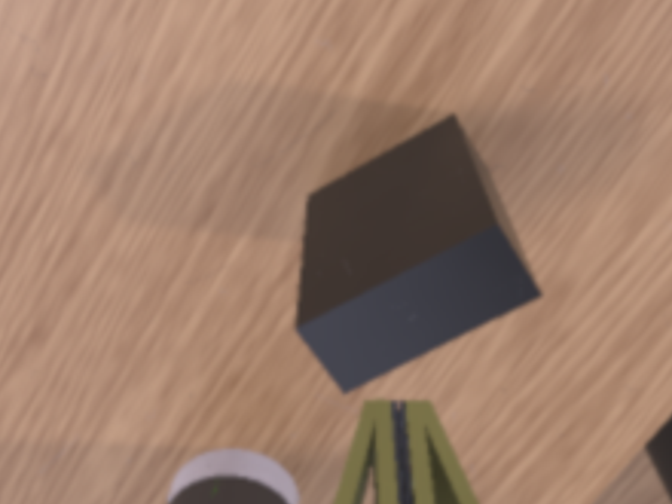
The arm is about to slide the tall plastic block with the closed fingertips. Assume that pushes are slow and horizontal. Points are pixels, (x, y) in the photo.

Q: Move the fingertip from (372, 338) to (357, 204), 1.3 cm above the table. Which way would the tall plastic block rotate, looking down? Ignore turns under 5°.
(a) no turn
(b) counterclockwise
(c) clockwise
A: c
